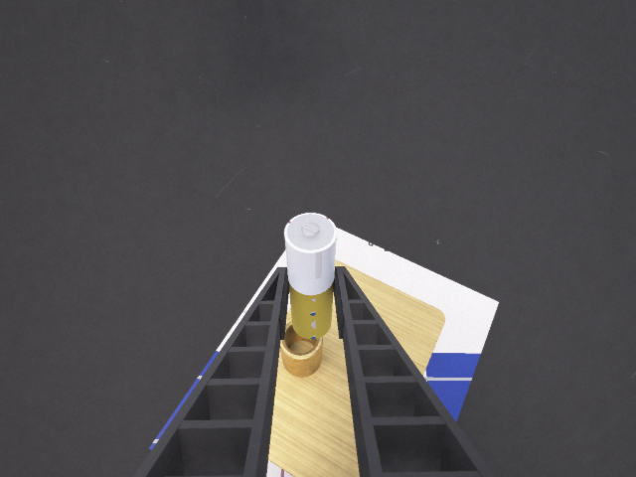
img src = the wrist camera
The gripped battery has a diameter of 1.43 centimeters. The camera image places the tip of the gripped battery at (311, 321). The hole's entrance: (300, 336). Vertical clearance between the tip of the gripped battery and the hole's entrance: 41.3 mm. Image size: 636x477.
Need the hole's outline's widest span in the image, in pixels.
33

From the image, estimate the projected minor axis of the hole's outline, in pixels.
31

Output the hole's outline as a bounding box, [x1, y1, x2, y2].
[284, 320, 316, 352]

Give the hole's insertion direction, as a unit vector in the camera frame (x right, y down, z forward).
[-0.01, 0.53, 0.85]

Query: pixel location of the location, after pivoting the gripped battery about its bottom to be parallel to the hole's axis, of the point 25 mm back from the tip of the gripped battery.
(311, 292)

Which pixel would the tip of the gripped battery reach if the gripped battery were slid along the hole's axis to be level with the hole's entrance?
(312, 355)

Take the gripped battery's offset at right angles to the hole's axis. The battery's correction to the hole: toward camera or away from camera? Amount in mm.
Away from camera, 9.1 mm.

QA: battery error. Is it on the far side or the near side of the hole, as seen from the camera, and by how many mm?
Near side, 9.1 mm

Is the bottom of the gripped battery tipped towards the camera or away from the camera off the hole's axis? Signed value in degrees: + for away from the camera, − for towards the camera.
-8

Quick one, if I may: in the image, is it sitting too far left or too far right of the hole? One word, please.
right

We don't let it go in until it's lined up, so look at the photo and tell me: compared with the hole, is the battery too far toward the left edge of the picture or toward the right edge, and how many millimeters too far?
Toward the right edge, 4.8 mm

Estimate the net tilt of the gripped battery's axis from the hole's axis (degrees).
8
